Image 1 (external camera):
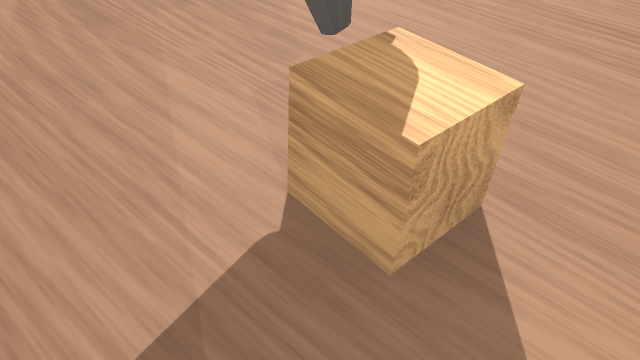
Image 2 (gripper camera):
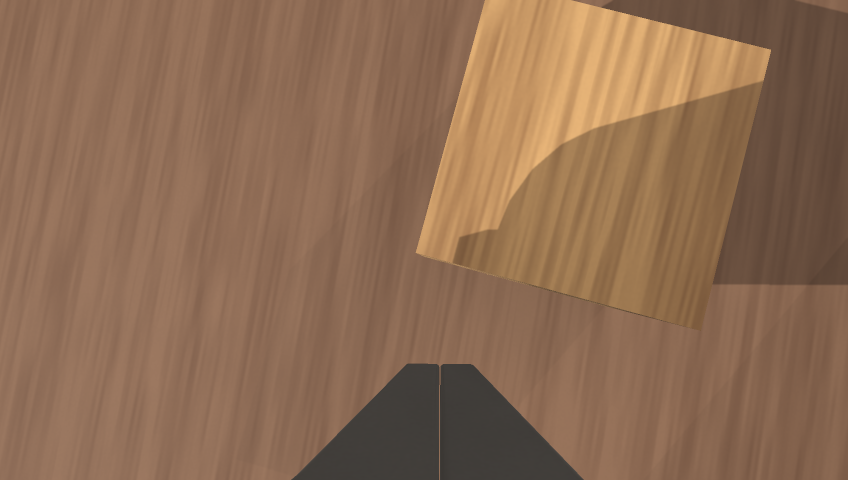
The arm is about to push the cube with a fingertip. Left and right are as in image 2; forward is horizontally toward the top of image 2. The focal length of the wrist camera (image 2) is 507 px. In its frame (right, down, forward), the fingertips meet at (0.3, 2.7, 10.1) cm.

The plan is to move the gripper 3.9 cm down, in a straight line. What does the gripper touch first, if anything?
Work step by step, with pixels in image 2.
Path of the gripper's tip: (439, 376) to (439, 345)
Height above the table: 4.7 cm to 0.9 cm
Nothing is in the way.
Answer: Nothing
